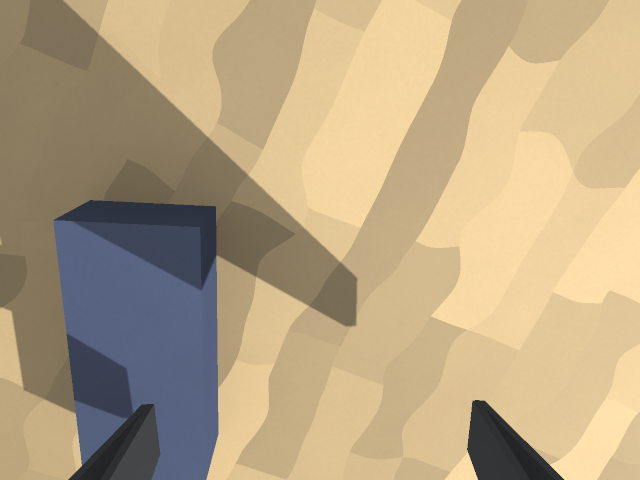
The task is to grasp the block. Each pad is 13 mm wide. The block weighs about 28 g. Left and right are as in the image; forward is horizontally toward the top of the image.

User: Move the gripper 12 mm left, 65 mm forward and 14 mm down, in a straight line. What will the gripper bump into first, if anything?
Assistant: The block

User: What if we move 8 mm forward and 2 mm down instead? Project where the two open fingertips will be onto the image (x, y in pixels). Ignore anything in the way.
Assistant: [156, 391] and [470, 388]

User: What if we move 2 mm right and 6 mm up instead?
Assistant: [157, 450] and [489, 446]

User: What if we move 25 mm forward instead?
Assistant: [146, 325] and [483, 321]

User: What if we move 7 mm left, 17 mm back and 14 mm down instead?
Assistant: [151, 449] and [418, 446]

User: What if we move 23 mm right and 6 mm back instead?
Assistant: [264, 450] and [569, 446]
